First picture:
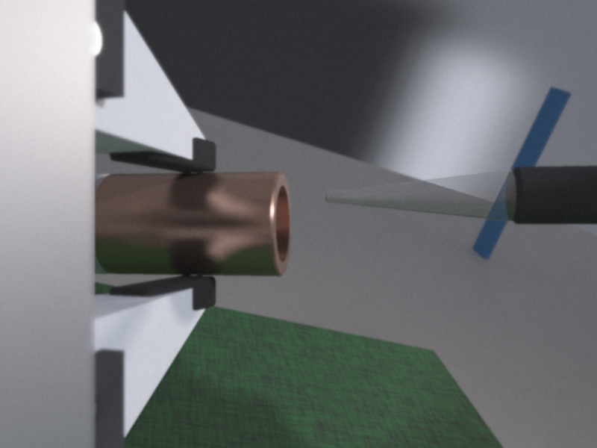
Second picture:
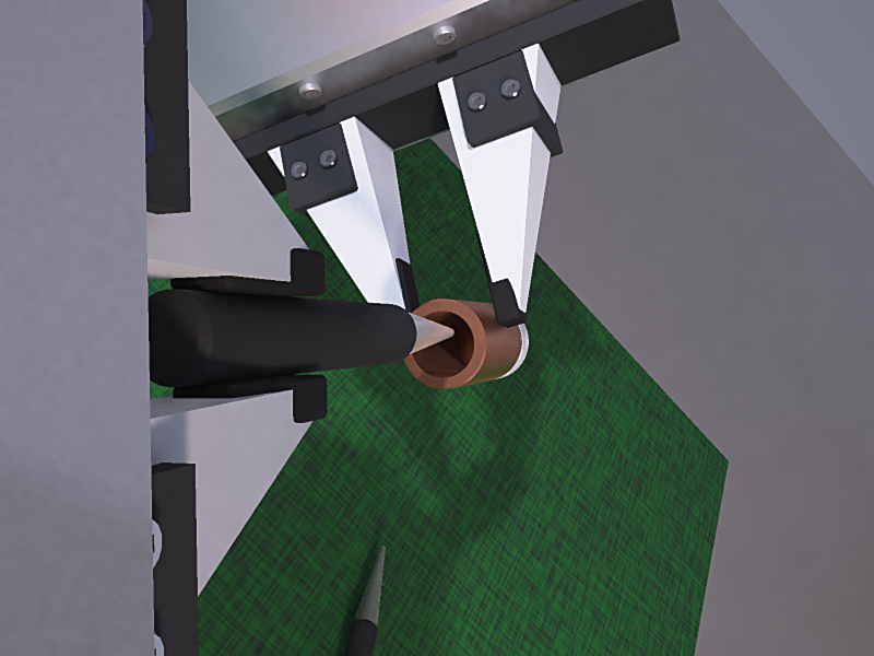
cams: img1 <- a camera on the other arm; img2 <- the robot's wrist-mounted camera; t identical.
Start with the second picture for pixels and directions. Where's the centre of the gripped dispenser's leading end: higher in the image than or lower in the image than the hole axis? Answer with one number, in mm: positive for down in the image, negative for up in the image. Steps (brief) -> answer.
Tip at (449, 332), hole at (442, 344)
Gap along the axis ≈ 8.1 mm
Pushed straight in, it lands at (461, 332)
Its miss has a component of 11.2 px up in the image
Scale that way ≈ 4.75 px/mm
Offset = 11.2 / 4.75 = 2.4 mm
Answer: -2.4

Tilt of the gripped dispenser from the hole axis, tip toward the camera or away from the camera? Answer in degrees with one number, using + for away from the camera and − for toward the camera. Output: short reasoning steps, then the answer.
If it were straight, the gripped dispenser would be seen about 18° from end-on
It's seen about 18° from end-on
Its back end leans 18 - 18 = 0°
Answer: 0

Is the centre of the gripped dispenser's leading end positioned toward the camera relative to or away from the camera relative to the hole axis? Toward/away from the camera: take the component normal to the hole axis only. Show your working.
The second picture: tip at (449, 332), hole at (442, 344)
The first picture: tip at (326, 196), hole at (283, 224)
Let g be the gap along the axis, d the offset away from the second picture's camera, and s the offset downward in the second picture
s ≈ -2.4 mm
In the second picture it looks -1.7 mm out along the axis: 0.32 g + 0.95 d + 0.02 s = -1.7
In the first picture it looks 7.8 mm out along the axis: 0.98 g - 0.04 d + 0.17 s = 7.8
Solving: g = 8.2 mm, d = -4.5 mm
Answer: toward

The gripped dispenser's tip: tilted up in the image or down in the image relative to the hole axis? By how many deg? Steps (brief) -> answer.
Tip at (449, 332)
50 mm back along its center line: (343, 334)
If it were straight, that would be at (343, 334)
The difference has a component of 0.0 px down in the image
At about 6.88 px/mm, that's 0.0 / 6.88 = 0.0 mm
Its back end leans asin(0.0 / 50) = 0° that way
Answer: 0 deg

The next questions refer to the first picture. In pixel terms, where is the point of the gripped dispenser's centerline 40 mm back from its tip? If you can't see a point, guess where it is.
(561, 195)

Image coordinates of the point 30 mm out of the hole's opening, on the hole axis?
(450, 224)

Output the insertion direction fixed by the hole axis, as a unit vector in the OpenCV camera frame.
[-0.99, 0.00, 0.15]

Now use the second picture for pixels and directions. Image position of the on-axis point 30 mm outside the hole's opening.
(388, 347)

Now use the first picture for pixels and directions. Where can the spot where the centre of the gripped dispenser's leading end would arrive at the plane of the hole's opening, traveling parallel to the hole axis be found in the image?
(281, 197)
